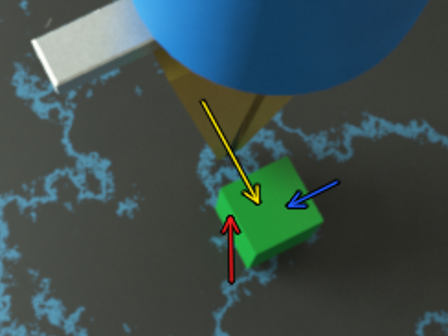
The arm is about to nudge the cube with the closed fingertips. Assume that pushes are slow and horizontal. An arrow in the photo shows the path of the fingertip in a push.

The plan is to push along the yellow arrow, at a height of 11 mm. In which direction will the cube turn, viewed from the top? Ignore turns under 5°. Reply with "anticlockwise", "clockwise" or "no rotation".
no rotation
